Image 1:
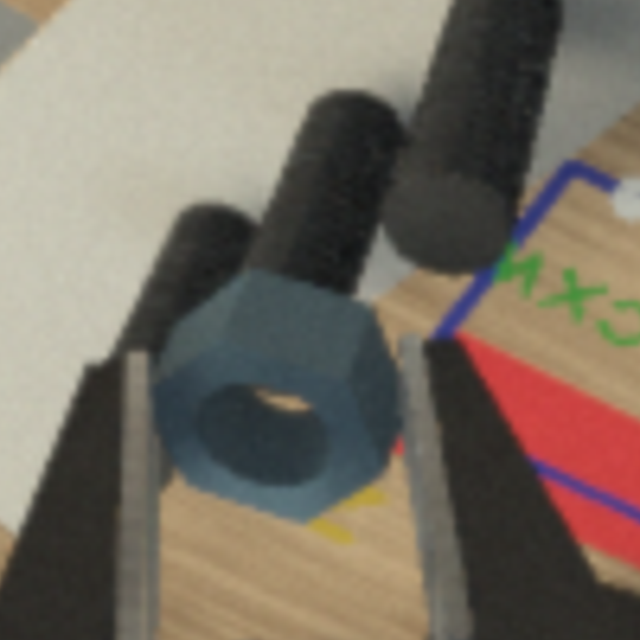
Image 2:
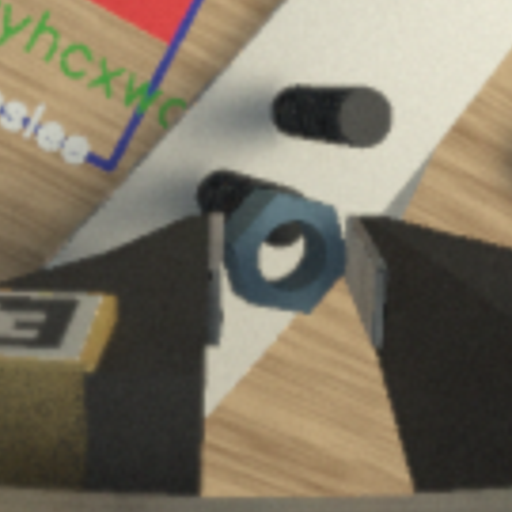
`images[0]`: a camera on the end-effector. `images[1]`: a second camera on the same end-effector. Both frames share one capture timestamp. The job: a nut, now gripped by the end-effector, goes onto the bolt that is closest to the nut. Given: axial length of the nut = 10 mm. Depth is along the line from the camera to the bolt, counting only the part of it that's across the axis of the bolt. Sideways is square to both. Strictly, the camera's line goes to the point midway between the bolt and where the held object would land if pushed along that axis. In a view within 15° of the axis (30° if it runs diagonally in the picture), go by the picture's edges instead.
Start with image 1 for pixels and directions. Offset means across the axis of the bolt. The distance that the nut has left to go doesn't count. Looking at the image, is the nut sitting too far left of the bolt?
No
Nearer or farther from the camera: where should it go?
farther
